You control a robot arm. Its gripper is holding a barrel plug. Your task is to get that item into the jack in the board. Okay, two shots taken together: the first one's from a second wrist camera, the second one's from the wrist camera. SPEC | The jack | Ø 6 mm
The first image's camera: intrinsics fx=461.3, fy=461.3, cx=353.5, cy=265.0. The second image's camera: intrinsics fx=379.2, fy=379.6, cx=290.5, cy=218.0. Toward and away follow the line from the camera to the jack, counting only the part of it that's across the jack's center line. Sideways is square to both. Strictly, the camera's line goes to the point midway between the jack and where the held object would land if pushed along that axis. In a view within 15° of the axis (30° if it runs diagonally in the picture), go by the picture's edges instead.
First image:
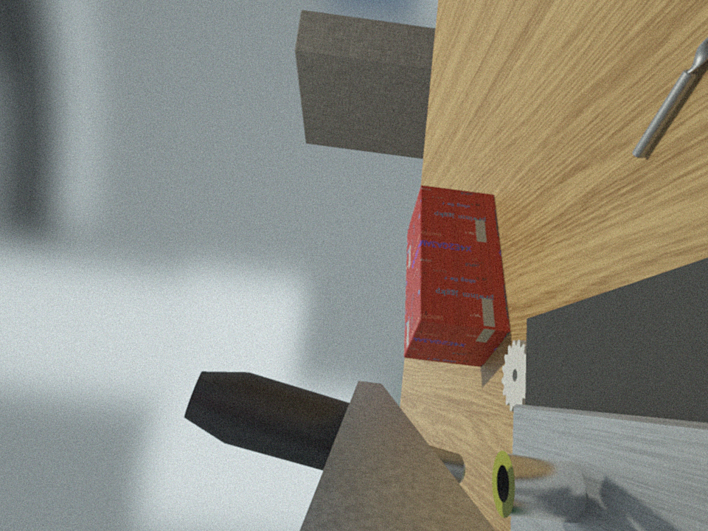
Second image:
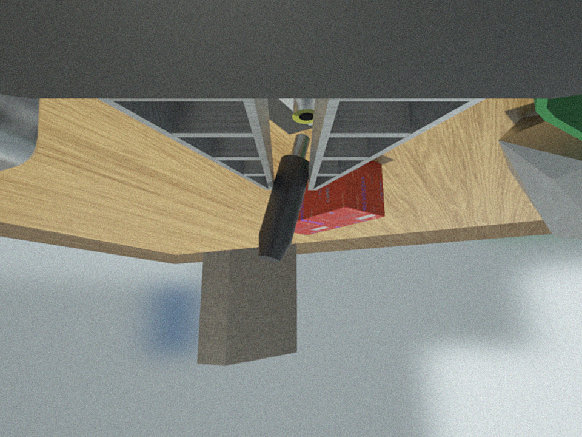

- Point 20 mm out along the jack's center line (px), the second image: [307, 168]
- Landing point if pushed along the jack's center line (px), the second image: [303, 116]
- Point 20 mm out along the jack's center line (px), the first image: [388, 470]
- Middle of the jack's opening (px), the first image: [502, 483]

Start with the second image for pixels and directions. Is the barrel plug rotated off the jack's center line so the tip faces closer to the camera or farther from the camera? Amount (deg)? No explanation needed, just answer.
Farther, 5°
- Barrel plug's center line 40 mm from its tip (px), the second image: [274, 240]
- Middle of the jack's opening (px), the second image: [306, 116]
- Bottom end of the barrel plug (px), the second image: [303, 136]
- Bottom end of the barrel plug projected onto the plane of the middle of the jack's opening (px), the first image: [504, 476]
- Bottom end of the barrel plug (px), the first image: [459, 471]
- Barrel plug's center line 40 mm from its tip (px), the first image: [233, 405]

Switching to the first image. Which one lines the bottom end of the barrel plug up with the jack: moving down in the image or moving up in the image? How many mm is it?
Down, 1.1 mm

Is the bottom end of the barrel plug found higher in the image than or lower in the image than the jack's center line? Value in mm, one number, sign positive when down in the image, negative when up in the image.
-1.1
